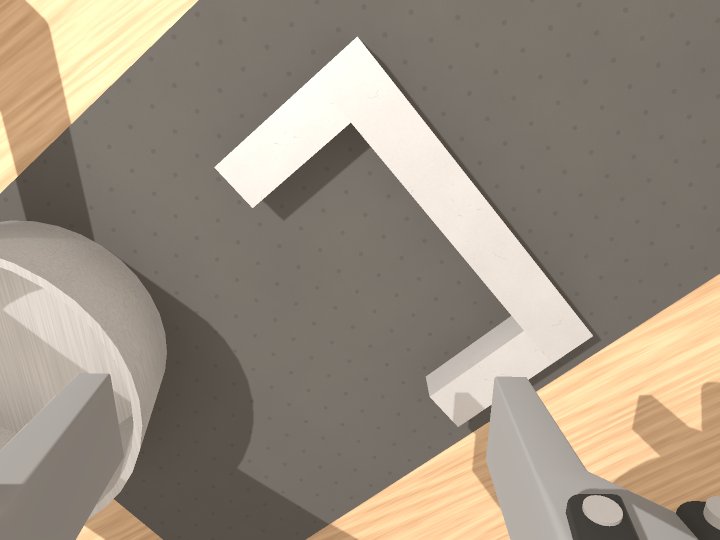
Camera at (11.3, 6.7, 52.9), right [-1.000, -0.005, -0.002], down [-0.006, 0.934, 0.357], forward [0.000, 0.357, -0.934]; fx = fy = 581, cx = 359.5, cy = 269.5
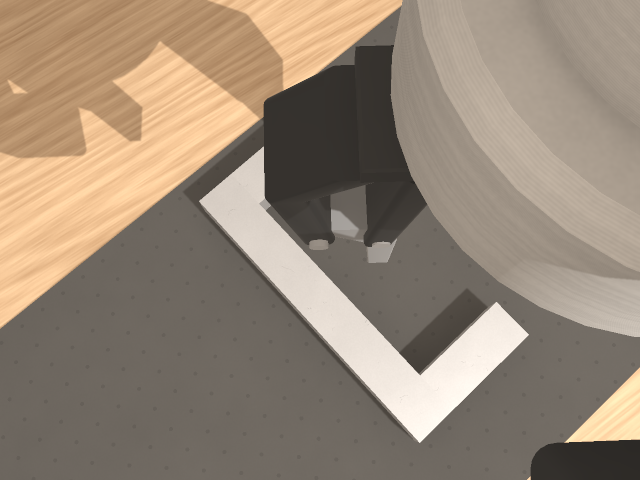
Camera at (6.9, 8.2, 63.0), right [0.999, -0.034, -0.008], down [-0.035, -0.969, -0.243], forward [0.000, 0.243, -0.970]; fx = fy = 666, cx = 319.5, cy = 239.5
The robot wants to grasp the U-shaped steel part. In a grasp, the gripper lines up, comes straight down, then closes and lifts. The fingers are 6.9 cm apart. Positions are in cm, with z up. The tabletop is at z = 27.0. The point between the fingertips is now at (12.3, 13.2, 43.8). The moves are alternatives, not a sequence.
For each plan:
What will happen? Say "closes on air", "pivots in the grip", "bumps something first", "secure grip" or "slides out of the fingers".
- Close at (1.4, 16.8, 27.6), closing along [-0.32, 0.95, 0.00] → slides out of the fingers
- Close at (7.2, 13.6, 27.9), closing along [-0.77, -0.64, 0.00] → secure grip
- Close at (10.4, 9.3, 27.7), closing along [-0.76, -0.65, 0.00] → bumps something first
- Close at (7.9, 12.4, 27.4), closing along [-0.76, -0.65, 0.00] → secure grip
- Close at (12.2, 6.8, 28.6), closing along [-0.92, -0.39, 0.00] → slides out of the fingers
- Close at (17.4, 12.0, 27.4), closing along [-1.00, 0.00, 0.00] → bumps something first
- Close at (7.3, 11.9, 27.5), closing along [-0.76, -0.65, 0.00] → secure grip
